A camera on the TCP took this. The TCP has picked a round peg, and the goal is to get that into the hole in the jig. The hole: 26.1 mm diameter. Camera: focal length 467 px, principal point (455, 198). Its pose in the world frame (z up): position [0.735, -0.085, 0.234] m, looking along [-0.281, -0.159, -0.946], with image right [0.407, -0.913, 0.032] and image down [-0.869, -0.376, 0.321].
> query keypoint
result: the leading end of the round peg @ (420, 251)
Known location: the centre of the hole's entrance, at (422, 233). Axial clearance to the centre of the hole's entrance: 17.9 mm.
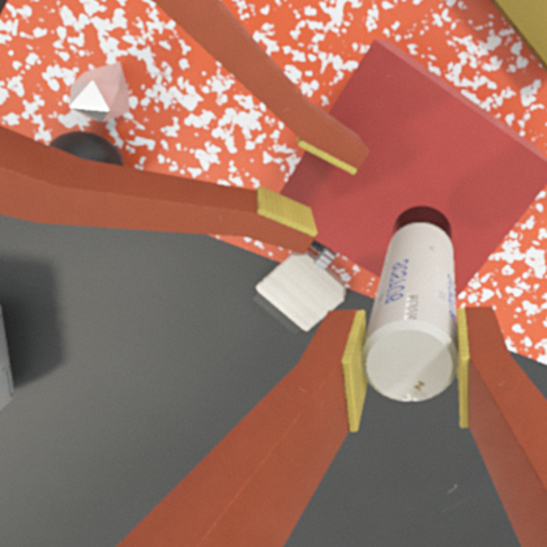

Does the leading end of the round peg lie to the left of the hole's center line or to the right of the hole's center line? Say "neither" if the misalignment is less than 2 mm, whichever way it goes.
neither
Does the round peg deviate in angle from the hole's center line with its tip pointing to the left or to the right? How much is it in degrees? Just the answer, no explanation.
Right, 0.3°
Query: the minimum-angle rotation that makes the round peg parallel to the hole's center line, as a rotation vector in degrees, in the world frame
[0, 0, 0]
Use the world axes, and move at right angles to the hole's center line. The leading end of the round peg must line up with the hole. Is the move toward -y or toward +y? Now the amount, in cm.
+y, 0.01 cm
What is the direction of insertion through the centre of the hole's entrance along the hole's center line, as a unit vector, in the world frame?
[0.00, 0.00, -1.00]
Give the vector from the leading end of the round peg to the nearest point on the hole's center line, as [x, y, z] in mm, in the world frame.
[0.0, 0.1, 0.0]
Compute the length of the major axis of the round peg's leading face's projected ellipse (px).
55 px
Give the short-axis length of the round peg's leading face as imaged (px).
50 px
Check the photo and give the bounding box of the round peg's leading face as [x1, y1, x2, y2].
[393, 225, 448, 275]
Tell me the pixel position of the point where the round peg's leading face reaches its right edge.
(448, 253)
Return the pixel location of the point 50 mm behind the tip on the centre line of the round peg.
(413, 322)
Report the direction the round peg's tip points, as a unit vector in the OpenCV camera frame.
[-0.03, -0.32, 0.95]
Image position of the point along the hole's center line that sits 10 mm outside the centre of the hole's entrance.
(421, 243)
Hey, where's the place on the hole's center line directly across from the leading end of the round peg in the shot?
(420, 251)
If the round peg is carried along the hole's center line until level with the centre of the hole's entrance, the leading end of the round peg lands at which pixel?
(422, 233)
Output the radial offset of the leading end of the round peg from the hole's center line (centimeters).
0.01 cm
